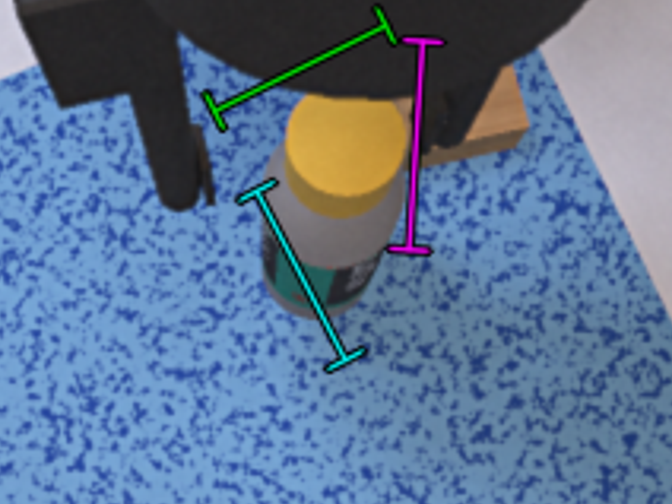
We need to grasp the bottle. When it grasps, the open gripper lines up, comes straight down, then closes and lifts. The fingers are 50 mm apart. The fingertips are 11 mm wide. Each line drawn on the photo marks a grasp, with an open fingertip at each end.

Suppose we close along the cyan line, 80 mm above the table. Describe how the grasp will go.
A finger hits the bottle on the way in.
